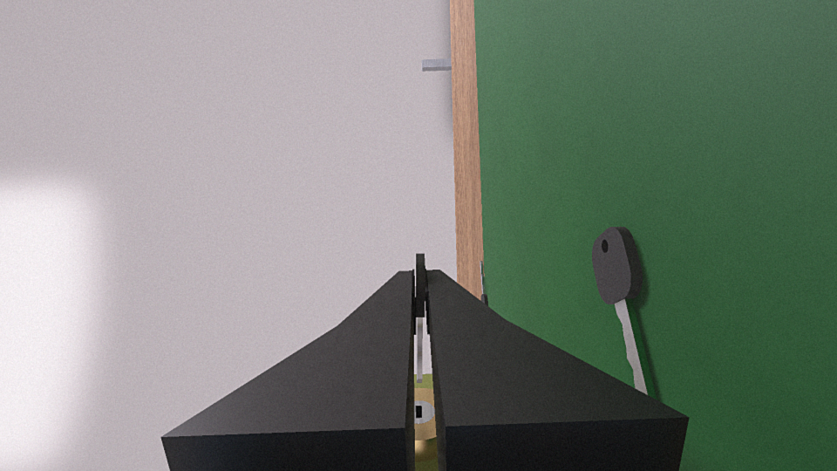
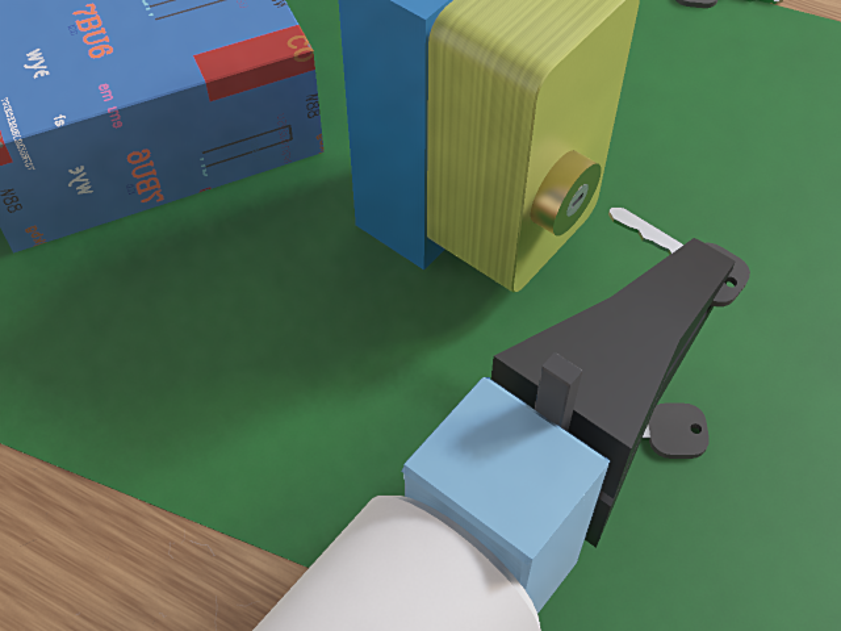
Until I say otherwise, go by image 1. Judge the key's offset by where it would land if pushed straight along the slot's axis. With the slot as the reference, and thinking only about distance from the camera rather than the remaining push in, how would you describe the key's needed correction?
Closer to the camera
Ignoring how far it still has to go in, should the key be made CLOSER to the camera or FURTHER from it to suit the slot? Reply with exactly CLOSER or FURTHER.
CLOSER
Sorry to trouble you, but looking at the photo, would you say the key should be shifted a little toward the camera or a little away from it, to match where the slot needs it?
toward
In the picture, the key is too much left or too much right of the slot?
Too much right
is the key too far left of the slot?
no
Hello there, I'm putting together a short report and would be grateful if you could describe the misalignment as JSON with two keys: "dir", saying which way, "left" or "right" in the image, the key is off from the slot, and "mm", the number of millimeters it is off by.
{"dir": "right", "mm": 0.7}
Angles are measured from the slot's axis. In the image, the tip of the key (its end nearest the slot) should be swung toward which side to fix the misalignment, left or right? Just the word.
right
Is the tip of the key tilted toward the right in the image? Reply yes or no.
no
